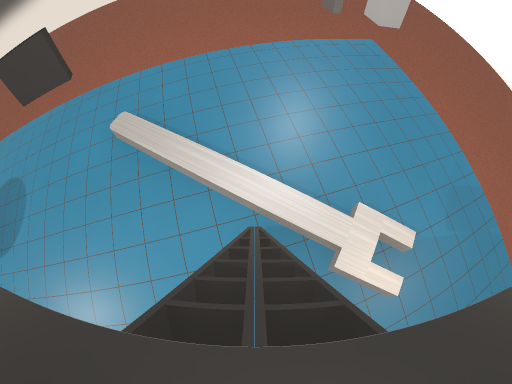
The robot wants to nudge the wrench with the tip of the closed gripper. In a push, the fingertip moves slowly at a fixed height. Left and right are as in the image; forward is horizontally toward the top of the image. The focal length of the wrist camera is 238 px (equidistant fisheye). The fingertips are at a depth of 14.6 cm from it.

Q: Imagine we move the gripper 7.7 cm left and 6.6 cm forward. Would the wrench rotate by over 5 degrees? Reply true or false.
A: false

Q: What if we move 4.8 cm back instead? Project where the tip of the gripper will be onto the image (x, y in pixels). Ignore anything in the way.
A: (254, 317)

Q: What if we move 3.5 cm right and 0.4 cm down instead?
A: (309, 240)

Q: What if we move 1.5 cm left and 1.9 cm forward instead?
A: (231, 210)
